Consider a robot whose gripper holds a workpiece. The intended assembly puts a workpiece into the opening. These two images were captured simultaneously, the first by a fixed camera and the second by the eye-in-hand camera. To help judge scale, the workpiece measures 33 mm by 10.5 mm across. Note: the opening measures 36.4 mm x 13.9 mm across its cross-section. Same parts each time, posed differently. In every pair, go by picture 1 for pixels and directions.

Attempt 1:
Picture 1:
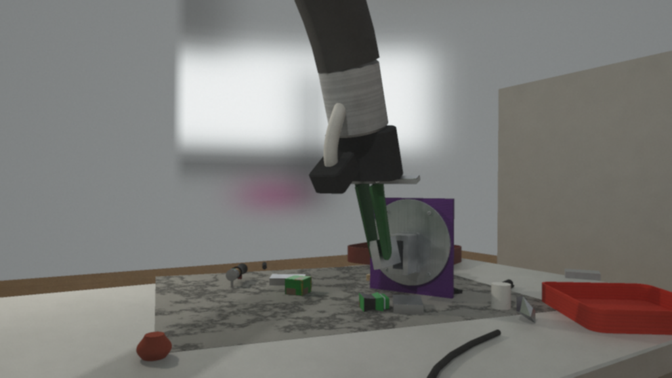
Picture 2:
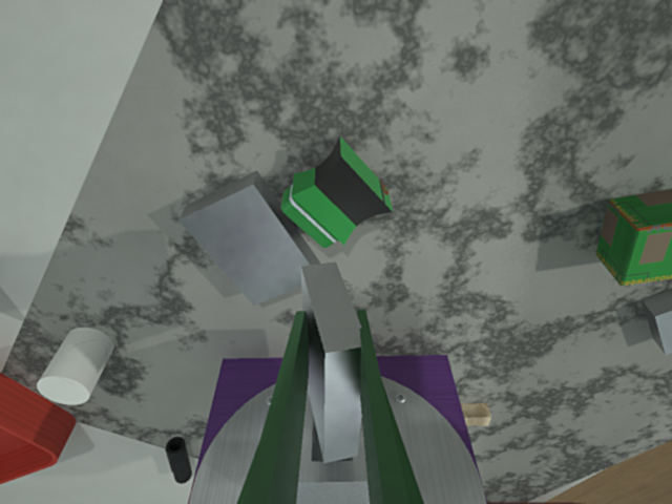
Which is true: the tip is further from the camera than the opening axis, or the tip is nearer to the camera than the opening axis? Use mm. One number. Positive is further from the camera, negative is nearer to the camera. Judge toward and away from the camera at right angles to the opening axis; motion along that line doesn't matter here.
-3.0
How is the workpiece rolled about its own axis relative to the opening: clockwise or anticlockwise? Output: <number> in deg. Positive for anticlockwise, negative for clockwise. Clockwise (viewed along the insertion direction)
+13
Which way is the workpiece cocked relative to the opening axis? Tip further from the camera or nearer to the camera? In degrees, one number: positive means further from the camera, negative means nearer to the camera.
-2

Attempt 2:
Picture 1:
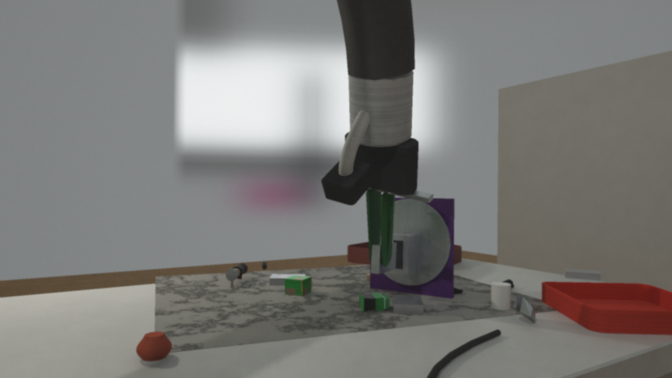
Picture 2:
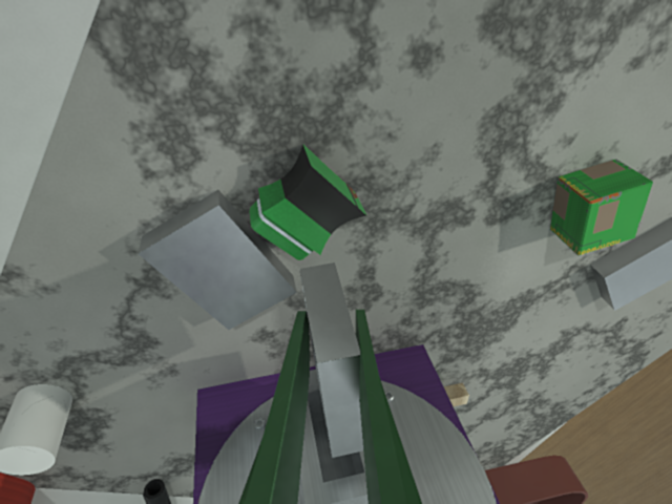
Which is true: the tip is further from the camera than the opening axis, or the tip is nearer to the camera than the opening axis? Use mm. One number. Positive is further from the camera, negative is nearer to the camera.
+2.3
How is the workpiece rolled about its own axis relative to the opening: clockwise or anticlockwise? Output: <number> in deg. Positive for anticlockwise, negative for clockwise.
-2
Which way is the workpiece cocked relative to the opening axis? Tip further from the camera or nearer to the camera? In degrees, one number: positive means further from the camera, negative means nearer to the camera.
+3

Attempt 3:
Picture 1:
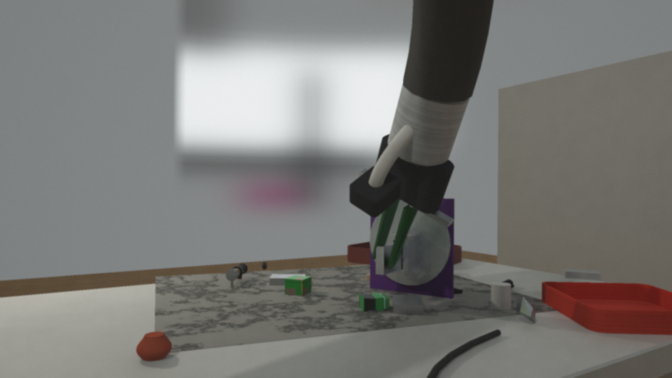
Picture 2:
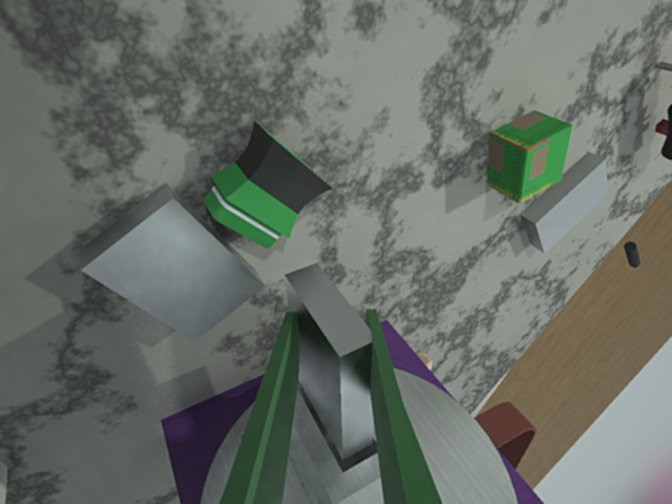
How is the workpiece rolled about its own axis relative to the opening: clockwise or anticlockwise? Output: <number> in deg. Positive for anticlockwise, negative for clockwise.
0
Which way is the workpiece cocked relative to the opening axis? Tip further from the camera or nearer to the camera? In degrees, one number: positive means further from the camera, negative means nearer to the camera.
0
